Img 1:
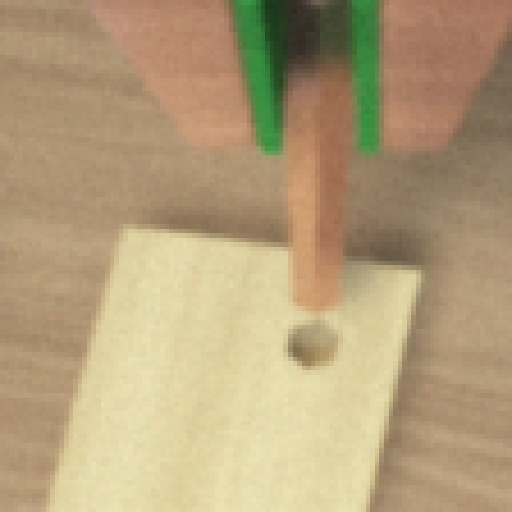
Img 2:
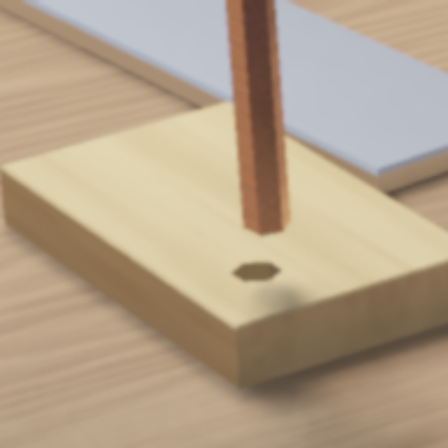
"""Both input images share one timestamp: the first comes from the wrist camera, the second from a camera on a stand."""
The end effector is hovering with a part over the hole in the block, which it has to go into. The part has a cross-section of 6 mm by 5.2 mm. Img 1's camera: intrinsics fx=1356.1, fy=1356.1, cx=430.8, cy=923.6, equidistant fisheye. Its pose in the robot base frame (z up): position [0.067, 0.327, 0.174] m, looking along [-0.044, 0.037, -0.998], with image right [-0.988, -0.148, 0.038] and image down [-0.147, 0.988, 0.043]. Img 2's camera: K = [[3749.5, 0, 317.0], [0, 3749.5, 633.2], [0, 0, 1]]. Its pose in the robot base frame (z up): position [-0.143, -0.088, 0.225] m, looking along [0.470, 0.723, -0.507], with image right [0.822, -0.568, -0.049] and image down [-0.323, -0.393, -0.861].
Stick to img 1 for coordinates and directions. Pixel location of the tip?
(316, 293)
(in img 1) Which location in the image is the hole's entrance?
(313, 344)
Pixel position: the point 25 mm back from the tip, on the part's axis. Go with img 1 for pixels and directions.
(318, 178)
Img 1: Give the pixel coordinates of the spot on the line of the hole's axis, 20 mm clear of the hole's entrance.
(304, 271)
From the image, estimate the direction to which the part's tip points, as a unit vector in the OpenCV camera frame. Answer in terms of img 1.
[-0.08, -0.01, 1.00]
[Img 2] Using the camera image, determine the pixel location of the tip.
(267, 226)
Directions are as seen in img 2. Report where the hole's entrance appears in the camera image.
(256, 271)
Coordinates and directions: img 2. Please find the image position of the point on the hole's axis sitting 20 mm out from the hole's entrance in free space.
(247, 121)
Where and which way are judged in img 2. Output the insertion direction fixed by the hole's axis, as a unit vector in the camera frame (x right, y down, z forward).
[0.05, 0.86, 0.51]
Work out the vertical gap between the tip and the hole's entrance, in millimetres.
7.2 mm
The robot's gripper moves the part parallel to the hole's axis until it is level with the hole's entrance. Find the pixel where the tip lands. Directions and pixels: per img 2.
(270, 280)
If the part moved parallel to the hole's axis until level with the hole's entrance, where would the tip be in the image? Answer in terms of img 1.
(318, 319)
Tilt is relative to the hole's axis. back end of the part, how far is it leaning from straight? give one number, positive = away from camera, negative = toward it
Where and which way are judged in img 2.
-3°
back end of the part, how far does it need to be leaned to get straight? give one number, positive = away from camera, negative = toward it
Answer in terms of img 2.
+3°
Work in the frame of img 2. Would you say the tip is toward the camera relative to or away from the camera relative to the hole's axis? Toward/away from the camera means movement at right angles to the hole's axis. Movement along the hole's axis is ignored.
Toward
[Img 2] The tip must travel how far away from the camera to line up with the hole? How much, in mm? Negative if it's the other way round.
2.8
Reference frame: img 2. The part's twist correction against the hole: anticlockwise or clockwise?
The twist correction is clockwise.
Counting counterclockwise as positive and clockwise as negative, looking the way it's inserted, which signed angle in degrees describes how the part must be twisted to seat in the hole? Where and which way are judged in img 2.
-11°
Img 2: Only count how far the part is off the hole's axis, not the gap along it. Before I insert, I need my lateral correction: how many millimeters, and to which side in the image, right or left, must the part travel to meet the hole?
1.6 mm, left
